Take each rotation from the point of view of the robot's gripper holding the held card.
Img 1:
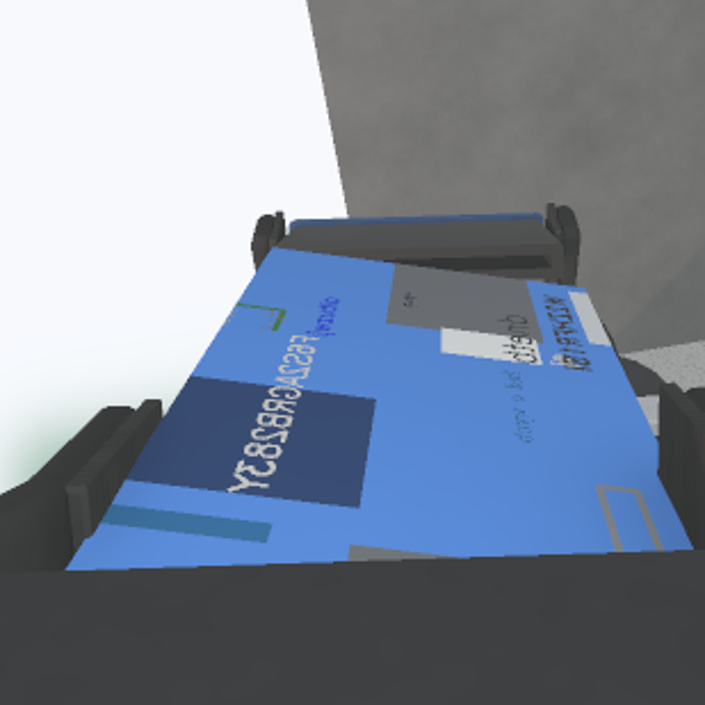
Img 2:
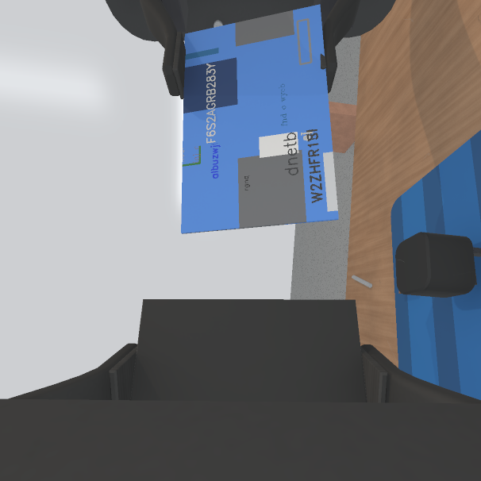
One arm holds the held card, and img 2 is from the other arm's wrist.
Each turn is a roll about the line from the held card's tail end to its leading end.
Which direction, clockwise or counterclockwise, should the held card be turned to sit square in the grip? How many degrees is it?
Counterclockwise, 9.2°
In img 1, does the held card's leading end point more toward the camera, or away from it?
Away
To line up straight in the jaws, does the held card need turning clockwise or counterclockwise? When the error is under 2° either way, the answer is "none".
Counterclockwise
